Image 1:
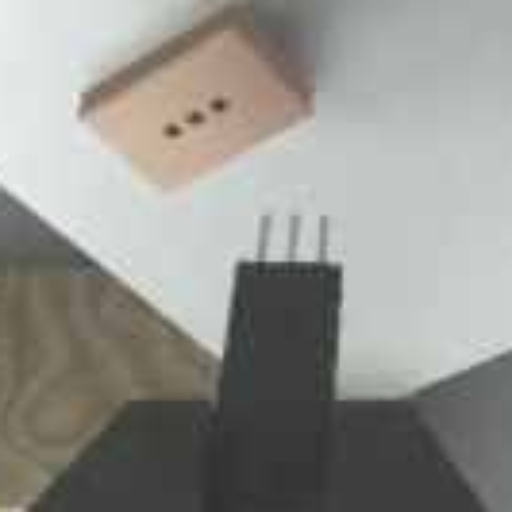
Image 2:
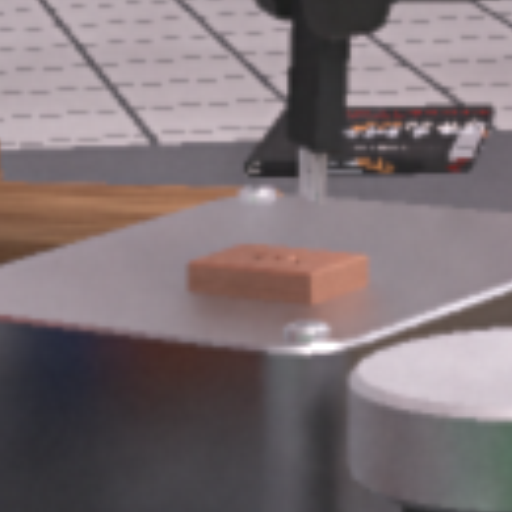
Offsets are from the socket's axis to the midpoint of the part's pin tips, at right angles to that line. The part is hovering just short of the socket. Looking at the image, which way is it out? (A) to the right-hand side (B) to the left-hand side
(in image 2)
A
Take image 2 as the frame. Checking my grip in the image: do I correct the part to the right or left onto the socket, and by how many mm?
Left, 3.9 mm
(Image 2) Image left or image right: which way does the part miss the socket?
Image right
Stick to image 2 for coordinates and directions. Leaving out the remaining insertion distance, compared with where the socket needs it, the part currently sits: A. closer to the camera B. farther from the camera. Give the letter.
B
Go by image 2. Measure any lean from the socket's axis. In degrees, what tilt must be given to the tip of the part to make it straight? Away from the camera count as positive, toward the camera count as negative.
-3°
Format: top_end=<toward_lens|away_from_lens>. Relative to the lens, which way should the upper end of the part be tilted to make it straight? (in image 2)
top_end=away_from_lens
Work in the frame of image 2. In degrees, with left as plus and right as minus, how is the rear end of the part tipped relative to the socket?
-4°
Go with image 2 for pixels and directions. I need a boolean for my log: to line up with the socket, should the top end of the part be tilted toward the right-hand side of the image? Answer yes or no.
no
